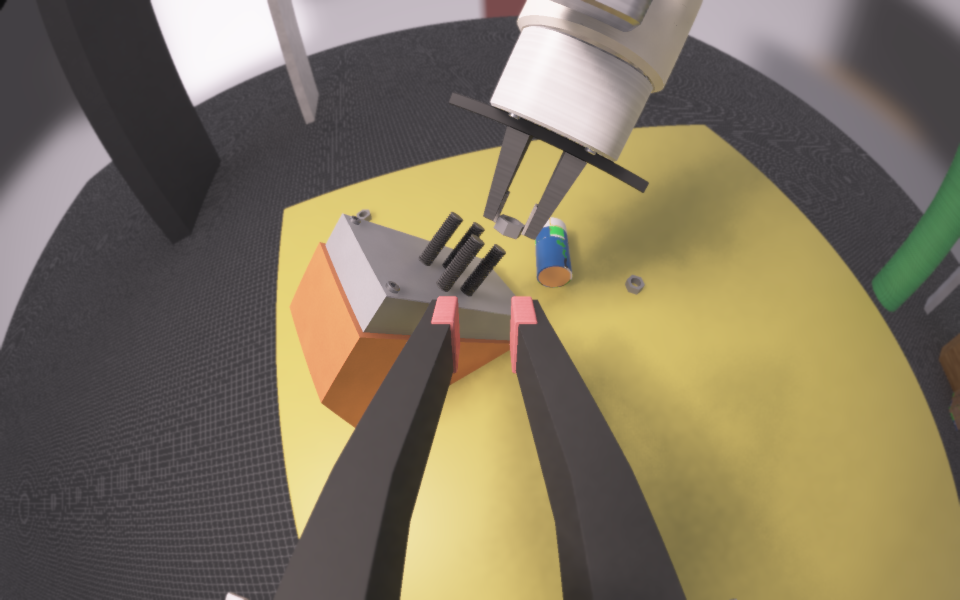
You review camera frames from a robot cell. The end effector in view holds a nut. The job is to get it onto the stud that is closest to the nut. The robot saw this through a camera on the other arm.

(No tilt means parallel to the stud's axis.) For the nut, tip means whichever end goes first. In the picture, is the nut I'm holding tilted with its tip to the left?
No
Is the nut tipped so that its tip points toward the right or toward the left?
Its tip points toward the right.
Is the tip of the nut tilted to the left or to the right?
The tip is tilted to the right.
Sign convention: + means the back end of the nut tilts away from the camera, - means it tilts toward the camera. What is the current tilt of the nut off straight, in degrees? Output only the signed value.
-8
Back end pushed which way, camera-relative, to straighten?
Away from the camera.
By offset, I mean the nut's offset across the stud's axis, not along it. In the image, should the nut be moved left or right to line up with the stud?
Right
